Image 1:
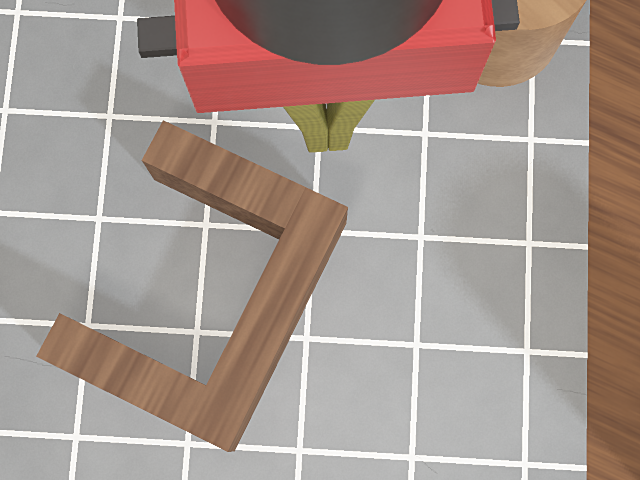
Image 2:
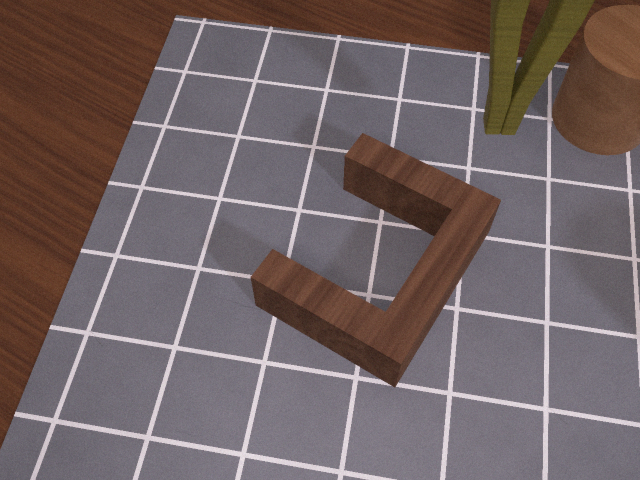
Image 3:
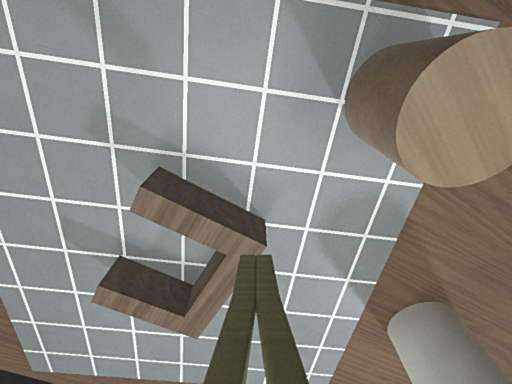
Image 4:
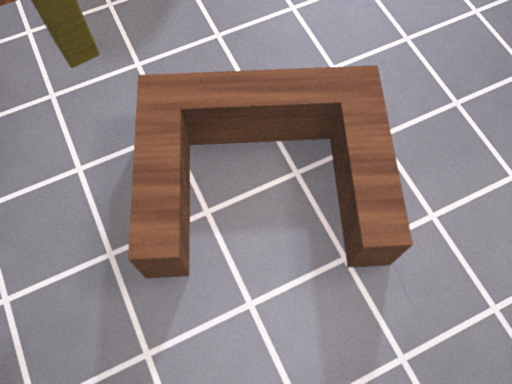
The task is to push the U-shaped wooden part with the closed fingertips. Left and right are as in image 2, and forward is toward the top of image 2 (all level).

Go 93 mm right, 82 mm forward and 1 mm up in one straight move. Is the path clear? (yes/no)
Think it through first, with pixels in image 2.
Path of the gripper's tip: [499, 125] to [637, 18]
Height above the table: 74 mm to 75 mm
Nothing is in the way.
Answer: yes
